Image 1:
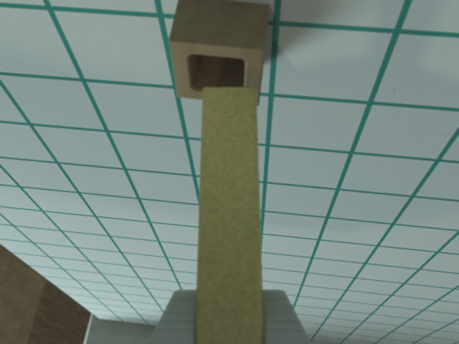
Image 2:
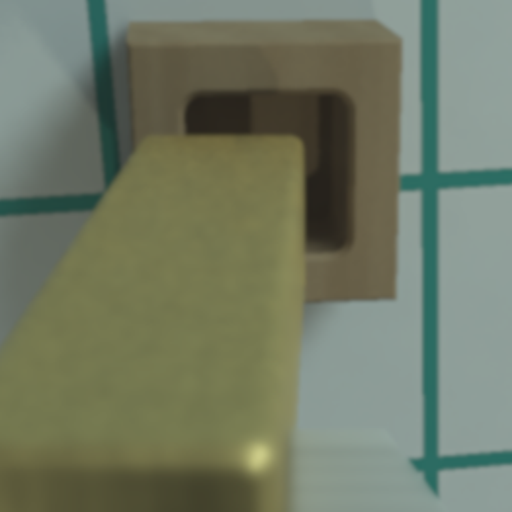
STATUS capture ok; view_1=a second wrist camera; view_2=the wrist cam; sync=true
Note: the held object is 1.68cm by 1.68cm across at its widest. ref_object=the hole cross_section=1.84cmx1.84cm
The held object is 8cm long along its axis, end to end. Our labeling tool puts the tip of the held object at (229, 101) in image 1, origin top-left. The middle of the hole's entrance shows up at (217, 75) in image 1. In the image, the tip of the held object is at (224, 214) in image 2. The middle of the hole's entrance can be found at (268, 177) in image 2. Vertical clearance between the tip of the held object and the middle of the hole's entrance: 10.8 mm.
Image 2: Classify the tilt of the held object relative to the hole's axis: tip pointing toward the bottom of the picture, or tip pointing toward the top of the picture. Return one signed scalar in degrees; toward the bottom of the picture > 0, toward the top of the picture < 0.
0
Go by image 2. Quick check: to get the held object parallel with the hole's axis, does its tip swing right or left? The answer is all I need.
Left
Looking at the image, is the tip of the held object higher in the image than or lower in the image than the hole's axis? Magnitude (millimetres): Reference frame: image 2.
Lower, 1 mm
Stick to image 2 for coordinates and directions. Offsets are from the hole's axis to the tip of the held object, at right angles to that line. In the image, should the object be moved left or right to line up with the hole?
Right
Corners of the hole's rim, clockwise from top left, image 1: (188, 54), (245, 60), (243, 95), (192, 89)
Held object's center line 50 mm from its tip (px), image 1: (229, 248)
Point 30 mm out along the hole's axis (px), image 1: (204, 151)
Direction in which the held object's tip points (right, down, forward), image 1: [0.00, -0.89, 0.46]
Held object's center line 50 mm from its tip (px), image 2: (171, 387)
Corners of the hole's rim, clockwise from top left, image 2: (183, 96), (350, 94), (348, 254), (189, 259)
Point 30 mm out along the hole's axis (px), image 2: (294, 250)
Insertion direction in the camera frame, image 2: [-0.12, -0.37, 0.92]
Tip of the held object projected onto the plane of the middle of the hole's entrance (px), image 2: (219, 190)
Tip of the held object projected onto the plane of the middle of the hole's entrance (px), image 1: (233, 74)
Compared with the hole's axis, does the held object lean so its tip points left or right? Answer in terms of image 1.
Left
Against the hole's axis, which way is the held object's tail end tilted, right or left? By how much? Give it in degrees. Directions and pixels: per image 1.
Right, 7°
